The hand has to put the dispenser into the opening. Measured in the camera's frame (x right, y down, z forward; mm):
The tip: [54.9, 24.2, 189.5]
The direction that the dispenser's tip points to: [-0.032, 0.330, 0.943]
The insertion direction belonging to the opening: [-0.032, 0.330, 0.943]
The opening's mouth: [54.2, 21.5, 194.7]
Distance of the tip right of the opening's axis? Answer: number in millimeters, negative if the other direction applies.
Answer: 0

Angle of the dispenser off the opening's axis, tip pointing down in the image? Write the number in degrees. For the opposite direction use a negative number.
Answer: 0

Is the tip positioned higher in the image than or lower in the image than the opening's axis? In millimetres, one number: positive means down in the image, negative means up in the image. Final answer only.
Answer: +4
